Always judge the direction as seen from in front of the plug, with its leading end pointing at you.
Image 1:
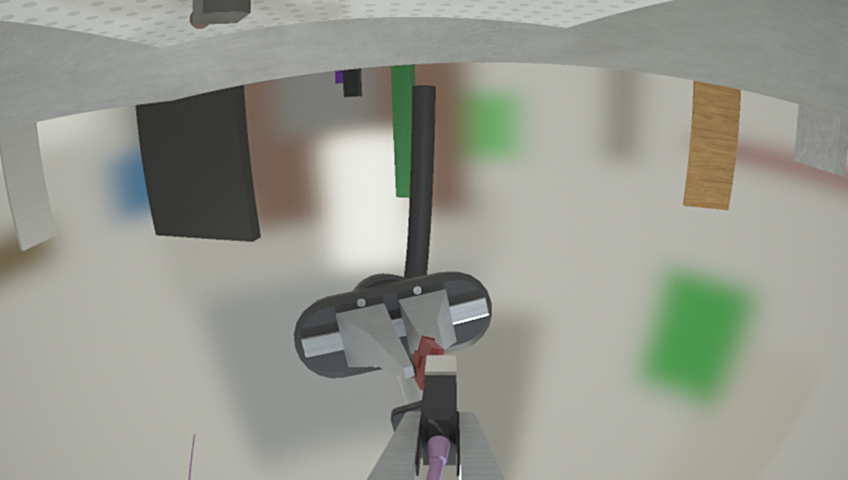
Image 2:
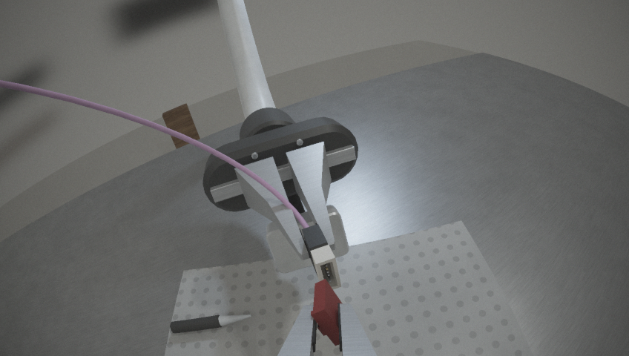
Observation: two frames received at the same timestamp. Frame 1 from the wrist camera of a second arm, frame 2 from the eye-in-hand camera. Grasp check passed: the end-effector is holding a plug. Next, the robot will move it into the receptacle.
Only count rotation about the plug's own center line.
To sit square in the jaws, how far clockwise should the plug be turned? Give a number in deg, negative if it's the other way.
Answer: -26.8

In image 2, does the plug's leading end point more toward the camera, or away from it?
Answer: away

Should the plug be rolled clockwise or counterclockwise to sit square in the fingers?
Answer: counterclockwise
